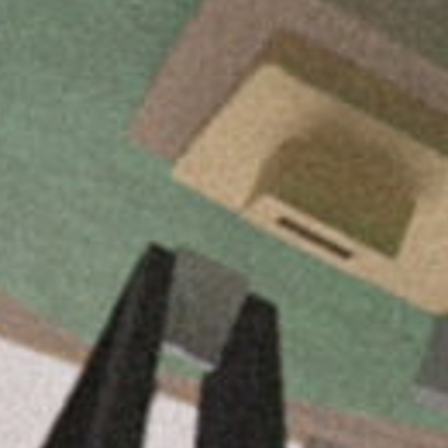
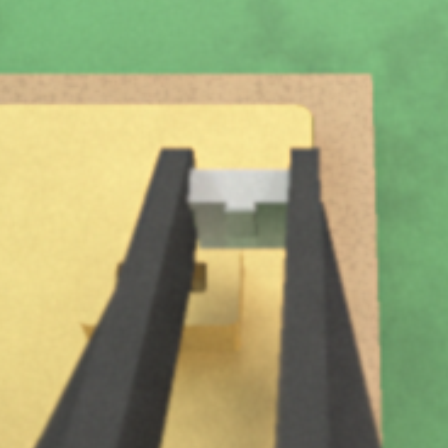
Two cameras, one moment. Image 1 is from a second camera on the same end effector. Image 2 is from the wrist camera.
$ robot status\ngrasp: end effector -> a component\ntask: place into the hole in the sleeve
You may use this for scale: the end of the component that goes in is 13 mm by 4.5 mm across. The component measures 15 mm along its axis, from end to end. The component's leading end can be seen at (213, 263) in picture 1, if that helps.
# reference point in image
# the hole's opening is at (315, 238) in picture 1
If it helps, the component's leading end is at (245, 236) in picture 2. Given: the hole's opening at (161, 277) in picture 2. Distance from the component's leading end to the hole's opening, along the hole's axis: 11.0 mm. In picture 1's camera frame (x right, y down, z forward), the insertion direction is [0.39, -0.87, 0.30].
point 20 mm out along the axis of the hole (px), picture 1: (267, 350)
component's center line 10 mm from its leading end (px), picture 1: (187, 320)
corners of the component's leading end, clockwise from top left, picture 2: (200, 222), (290, 222), (290, 250), (199, 250)
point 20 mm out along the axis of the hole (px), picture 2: (145, 216)
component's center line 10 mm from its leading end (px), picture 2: (241, 203)
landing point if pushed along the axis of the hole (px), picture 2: (248, 268)
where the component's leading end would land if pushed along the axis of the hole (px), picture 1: (241, 203)
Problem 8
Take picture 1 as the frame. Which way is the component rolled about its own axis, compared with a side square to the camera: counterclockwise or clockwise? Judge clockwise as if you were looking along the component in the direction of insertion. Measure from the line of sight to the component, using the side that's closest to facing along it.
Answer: clockwise
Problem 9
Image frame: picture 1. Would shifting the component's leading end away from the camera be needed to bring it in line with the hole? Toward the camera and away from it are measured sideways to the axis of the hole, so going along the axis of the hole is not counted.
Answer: yes
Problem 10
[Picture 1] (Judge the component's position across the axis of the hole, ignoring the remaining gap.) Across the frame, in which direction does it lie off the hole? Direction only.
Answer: left
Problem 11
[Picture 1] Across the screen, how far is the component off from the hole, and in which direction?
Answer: 13.1 mm to the left
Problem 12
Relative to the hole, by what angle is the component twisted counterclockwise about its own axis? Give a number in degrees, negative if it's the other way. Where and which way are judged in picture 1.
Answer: 0.0
